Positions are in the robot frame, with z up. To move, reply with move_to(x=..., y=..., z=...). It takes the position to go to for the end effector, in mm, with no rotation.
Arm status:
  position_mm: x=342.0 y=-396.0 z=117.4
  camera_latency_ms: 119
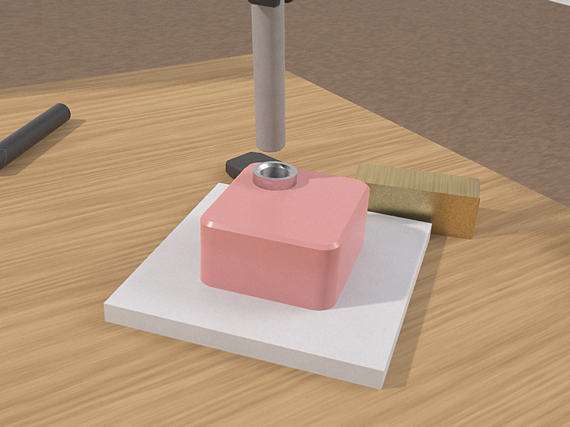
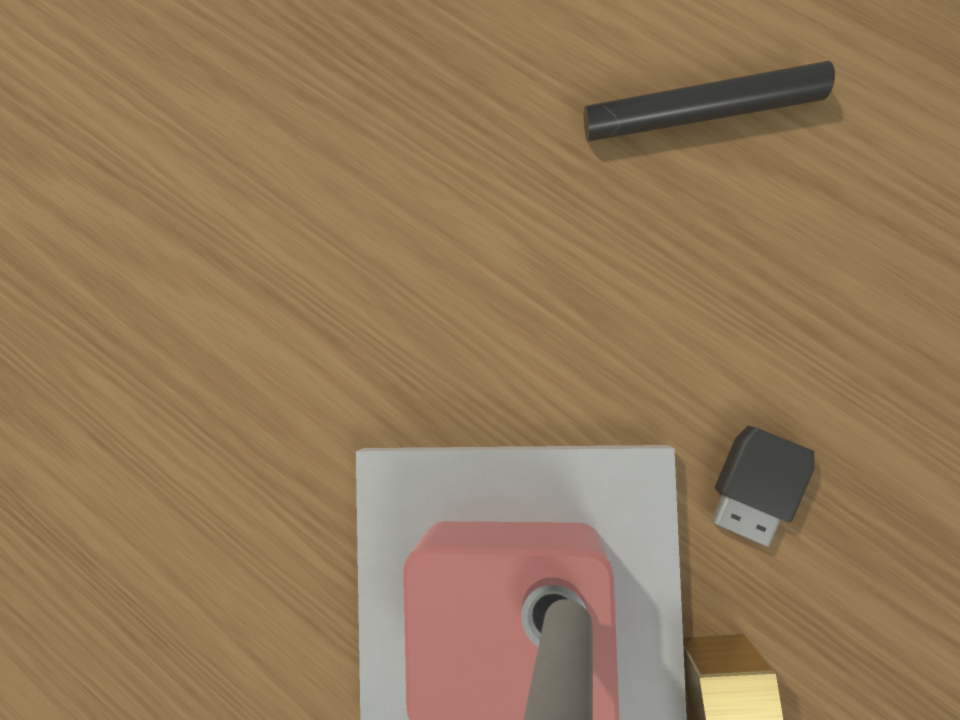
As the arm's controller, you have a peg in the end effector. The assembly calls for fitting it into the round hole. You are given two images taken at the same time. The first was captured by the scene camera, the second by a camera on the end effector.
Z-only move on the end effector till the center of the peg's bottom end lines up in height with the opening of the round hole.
move_to(x=342.0, y=-396.0, z=107.9)
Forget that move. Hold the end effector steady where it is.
move_to(x=342.0, y=-396.0, z=117.4)
